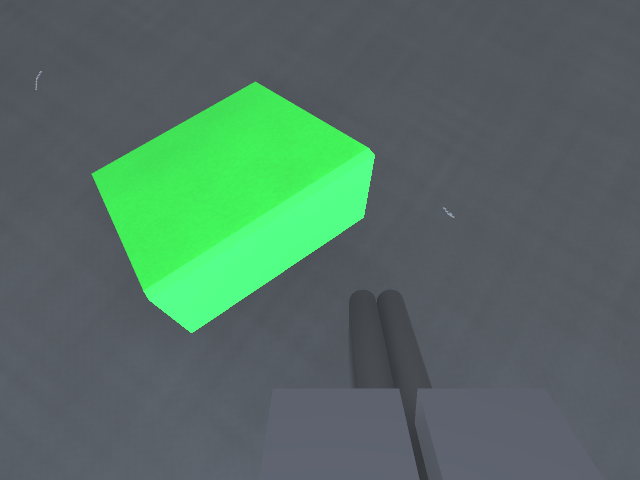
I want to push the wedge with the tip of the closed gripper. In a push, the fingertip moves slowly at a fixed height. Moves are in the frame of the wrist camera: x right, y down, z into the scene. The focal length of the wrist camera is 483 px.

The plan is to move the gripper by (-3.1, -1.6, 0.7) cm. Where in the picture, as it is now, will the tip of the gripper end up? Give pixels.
(223, 251)

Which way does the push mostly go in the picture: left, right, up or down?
left

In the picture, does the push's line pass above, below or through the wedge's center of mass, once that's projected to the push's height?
Below it

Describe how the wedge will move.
It slides, and turns clockwise by about 20° (seen from above).
